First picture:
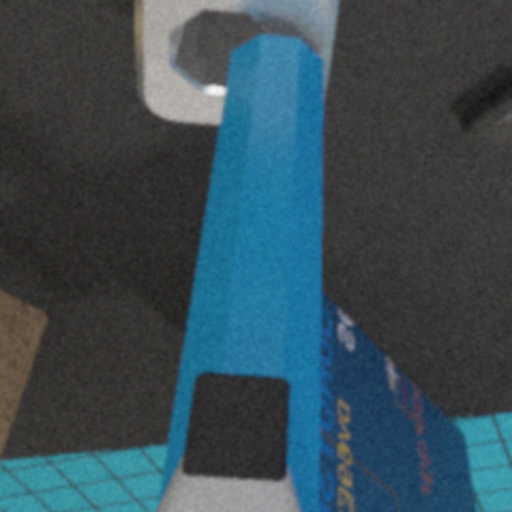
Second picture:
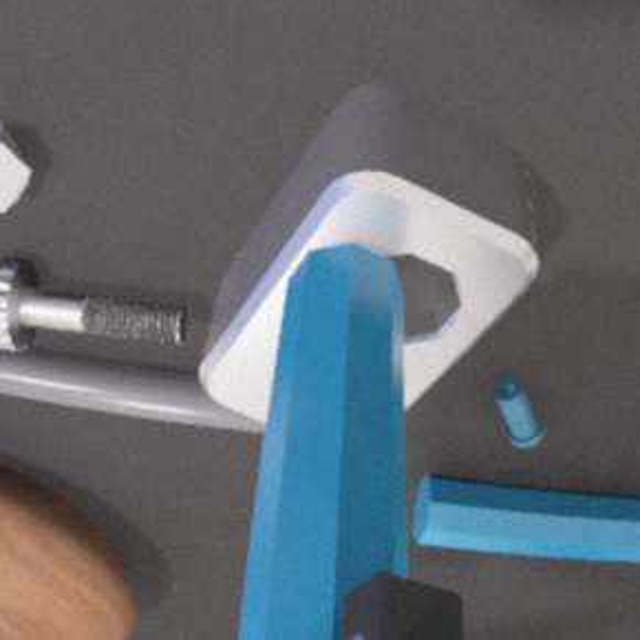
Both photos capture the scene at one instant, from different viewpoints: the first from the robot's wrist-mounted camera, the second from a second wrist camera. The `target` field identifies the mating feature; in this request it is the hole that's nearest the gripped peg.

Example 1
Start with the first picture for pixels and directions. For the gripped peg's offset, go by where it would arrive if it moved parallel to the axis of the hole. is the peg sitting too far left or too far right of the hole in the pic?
too far right

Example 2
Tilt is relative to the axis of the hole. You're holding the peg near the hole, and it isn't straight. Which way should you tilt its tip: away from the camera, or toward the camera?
away
